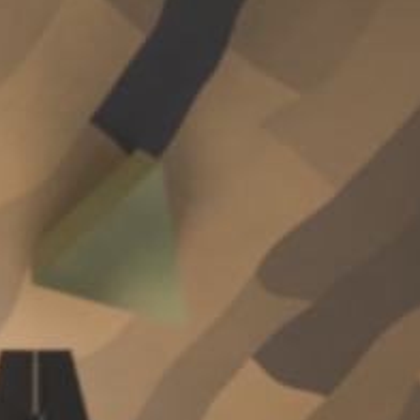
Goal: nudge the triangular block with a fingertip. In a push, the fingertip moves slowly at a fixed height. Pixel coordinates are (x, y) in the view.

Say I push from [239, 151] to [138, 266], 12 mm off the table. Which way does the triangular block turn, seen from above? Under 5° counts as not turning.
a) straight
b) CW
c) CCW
b
